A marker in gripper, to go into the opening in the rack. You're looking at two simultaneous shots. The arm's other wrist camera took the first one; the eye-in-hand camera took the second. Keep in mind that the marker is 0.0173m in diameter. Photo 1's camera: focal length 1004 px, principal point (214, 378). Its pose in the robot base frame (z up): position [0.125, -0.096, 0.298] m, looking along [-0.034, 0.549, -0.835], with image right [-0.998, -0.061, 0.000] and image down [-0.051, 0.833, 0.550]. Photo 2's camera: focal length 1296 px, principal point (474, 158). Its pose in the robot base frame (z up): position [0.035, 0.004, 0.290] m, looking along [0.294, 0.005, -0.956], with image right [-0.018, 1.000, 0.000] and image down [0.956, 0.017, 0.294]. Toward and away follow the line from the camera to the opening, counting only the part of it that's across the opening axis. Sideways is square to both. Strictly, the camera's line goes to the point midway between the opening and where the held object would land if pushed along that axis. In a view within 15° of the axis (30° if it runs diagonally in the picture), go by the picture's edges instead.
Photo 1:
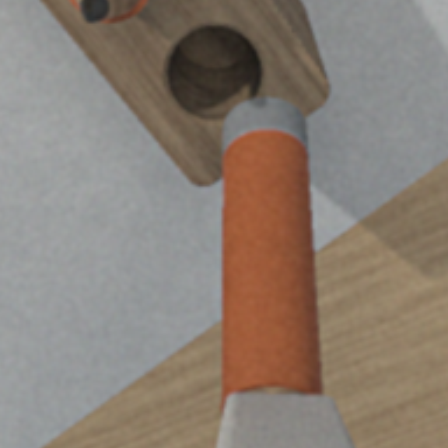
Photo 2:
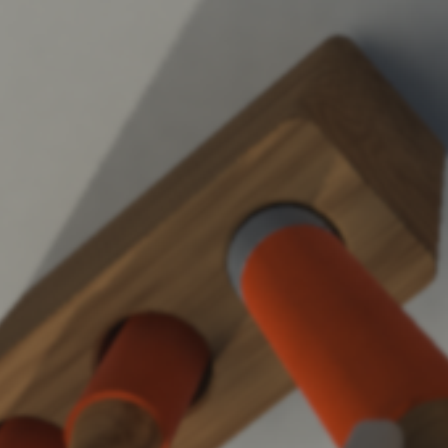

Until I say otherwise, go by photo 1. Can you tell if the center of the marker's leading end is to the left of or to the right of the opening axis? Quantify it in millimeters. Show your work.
Leading end at (264, 127), opening at (214, 75)
Gap along the axis ≈ 25.2 mm
Pushed straight in, it lands at (260, 89)
Its miss has a component of 44.4 px to the right
Scale that way ≈ 4.43 px/mm
Offset = 44.4 / 4.43 = 10.0 mm
Answer: 10.0 mm right

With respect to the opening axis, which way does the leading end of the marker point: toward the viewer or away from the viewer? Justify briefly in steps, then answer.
If it were straight, the marker would be seen about 20° from end-on
It's seen about 42° from end-on
Its back end leans 42 - 20 = 22° away from the viewer, so its leading end points toward the viewer
Answer: toward

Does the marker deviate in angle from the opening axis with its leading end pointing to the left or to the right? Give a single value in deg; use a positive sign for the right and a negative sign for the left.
2

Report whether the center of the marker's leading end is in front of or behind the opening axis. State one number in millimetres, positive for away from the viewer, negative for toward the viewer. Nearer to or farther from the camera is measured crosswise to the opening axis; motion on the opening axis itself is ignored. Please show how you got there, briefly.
Photo 1: leading end at (264, 127), opening at (214, 75)
Photo 2: leading end at (280, 256), opening at (288, 259)
Let g be the gap along the axis, d the offset away from photo 1's camera, and s the offset to the right in photo 1
s ≈ 10.0 mm
In photo 1 it looks 10.2 mm out along the axis: 0.29 g + 0.96 d - 0.07 s = 10.2
In photo 2 it looks 0.0 mm out along the axis: 0.39 g - 0.43 d - 0.81 s = 0.0
Solving: g = 25.0 mm, d = 3.8 mm
Answer: 3.8
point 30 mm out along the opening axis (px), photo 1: (214, 120)
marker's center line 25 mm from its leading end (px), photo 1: (267, 217)
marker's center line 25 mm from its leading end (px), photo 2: (325, 314)
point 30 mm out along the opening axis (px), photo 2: (262, 329)
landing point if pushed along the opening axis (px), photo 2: (300, 204)
